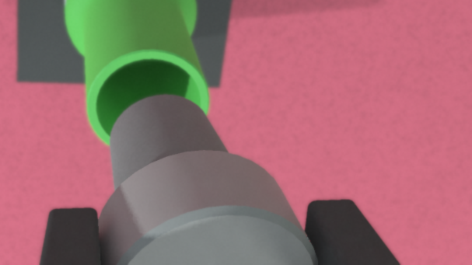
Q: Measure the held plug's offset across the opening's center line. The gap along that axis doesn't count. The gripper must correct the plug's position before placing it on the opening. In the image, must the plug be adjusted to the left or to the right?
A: To the left

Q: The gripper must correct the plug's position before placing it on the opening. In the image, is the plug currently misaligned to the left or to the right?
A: To the right

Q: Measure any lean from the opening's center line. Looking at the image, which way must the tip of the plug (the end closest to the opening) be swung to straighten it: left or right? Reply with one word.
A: right

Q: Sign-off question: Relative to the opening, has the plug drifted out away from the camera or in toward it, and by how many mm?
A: In toward the camera, 4.8 mm

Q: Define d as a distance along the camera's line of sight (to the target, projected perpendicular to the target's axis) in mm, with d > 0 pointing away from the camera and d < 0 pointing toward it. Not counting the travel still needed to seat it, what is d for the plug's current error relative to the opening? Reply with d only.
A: -4.8
